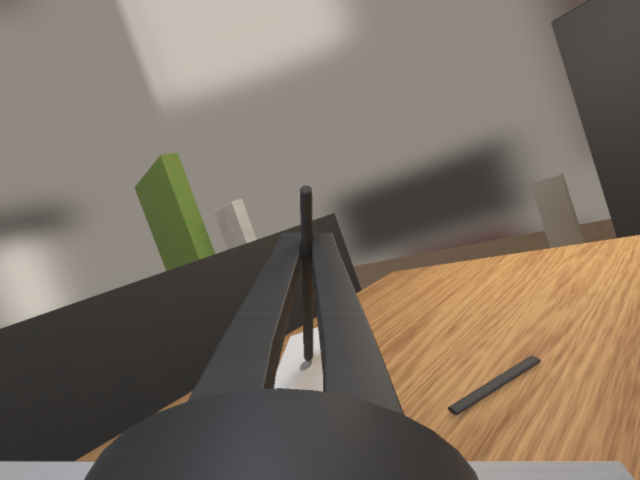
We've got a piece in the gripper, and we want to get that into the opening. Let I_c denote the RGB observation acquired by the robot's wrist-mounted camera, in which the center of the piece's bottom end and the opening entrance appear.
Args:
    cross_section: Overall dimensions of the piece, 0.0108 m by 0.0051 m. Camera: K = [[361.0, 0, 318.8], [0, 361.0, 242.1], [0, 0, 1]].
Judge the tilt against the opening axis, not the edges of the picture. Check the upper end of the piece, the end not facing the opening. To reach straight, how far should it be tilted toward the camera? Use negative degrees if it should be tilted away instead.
-24.6°

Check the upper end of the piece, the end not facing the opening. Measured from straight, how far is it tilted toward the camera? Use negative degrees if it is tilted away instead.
24.6°

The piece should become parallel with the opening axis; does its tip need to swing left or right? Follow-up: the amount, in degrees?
Right, 14.5°

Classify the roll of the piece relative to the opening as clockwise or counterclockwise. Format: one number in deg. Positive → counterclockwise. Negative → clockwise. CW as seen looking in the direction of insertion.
-0.4

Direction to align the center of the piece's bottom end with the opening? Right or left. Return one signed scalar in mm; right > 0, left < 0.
-3.2

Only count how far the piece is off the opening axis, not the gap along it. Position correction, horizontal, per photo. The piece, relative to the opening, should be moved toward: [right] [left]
Left

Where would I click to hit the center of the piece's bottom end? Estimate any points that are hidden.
(308, 354)

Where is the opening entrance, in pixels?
(305, 364)

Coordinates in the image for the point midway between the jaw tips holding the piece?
(307, 242)

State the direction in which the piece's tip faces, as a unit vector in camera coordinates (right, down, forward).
[0.00, 0.91, 0.41]

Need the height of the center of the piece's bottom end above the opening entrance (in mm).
3.8 mm

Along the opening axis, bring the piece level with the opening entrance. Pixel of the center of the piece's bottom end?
(311, 361)

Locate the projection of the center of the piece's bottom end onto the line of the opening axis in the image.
(303, 358)

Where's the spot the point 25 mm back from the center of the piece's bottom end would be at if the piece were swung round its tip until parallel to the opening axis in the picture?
(292, 309)
